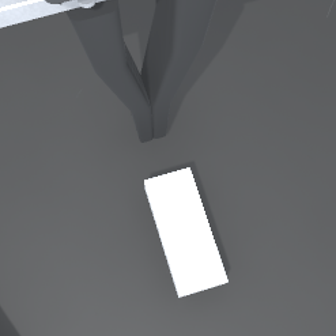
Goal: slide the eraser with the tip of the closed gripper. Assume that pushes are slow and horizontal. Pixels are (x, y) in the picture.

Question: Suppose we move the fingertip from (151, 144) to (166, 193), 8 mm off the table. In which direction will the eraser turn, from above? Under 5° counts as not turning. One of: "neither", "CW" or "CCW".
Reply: neither
